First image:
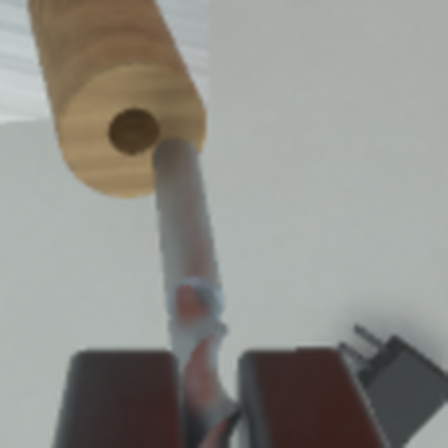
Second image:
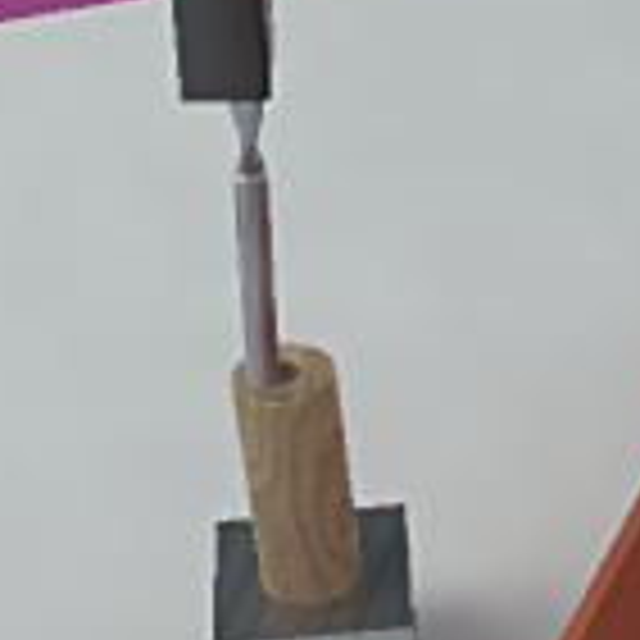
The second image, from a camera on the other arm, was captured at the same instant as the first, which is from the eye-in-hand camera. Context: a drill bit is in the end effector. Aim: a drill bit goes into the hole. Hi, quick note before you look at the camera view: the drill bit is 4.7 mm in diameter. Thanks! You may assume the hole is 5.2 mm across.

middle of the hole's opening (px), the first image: (133, 131)
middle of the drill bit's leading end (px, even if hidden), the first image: (175, 157)
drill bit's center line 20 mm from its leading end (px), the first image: (187, 244)
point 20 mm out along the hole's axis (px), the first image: (166, 227)
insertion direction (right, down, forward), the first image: [-0.13, -0.30, 0.95]
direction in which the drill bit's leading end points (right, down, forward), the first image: [-0.01, -0.24, 0.97]
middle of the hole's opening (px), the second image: (282, 372)
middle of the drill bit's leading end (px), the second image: (263, 382)
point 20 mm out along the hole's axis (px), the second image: (265, 251)
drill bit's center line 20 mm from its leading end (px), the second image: (255, 251)
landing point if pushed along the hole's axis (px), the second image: (264, 390)
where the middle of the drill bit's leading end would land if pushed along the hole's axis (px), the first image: (173, 151)
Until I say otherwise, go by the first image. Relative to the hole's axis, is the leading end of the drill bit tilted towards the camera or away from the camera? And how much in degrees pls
6° away
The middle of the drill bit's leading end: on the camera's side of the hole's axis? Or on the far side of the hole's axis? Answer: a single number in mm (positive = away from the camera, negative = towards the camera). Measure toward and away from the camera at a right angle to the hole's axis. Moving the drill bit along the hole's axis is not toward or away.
4
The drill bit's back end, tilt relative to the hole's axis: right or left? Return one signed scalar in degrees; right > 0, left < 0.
-5
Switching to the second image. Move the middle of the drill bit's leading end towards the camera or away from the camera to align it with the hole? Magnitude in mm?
4 mm away
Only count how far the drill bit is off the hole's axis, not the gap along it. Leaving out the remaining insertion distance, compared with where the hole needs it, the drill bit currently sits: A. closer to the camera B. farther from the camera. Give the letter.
A
